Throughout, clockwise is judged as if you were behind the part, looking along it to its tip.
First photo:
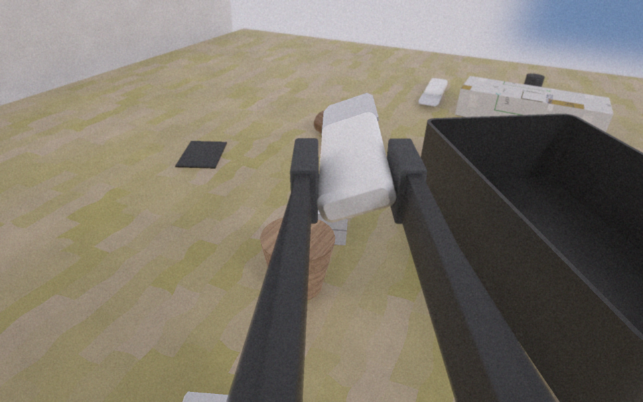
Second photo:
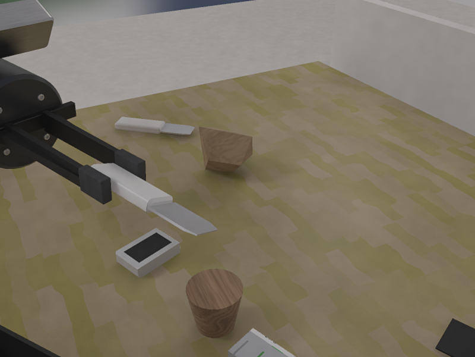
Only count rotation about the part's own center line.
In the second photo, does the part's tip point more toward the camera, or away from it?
Toward
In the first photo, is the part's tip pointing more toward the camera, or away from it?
Away
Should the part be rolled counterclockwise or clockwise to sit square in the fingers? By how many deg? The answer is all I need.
Clockwise, 20 degrees
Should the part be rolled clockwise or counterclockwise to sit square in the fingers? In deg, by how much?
Clockwise, 20 degrees
